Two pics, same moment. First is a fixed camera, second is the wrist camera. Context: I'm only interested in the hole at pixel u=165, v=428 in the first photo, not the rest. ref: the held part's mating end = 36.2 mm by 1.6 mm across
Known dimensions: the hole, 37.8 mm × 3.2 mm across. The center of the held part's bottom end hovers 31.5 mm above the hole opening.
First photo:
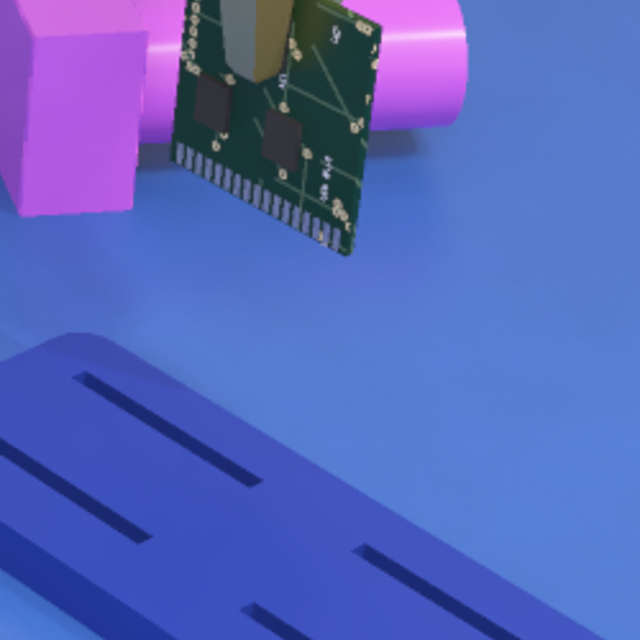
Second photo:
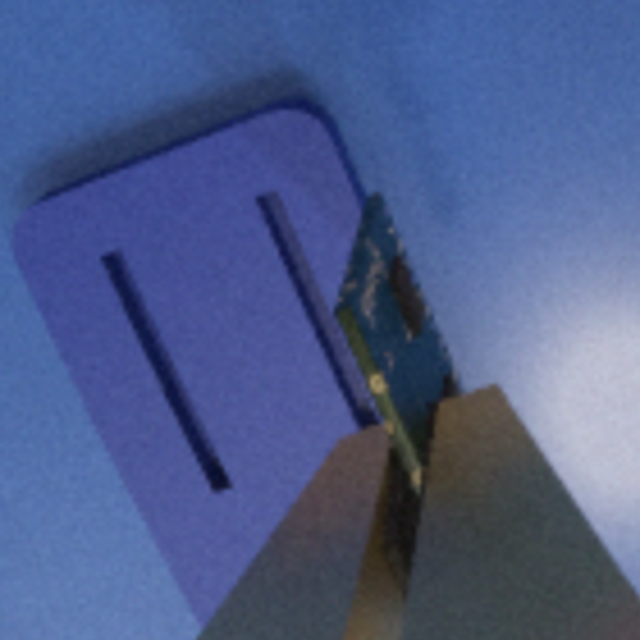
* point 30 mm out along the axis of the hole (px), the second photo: (294, 406)
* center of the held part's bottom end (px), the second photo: (436, 338)
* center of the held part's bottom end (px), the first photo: (259, 206)
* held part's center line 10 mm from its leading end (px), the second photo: (433, 371)
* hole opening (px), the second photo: (321, 319)

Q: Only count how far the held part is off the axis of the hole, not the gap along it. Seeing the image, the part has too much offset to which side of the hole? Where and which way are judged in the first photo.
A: The right
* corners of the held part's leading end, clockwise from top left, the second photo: (367, 195), (381, 190), (501, 471), (488, 476)

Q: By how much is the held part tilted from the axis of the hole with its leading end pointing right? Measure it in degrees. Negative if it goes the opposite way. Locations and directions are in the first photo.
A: 0.0
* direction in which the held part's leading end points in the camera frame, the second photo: [-0.05, -0.18, 0.98]
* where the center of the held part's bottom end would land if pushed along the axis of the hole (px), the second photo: (442, 256)

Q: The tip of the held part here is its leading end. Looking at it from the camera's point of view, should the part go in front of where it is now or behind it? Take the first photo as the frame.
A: front
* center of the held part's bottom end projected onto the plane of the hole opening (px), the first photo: (239, 380)
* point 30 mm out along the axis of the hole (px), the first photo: (183, 261)

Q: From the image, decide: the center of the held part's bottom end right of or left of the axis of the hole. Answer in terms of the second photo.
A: right

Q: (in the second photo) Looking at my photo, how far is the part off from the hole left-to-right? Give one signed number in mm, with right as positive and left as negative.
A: +14.2 mm
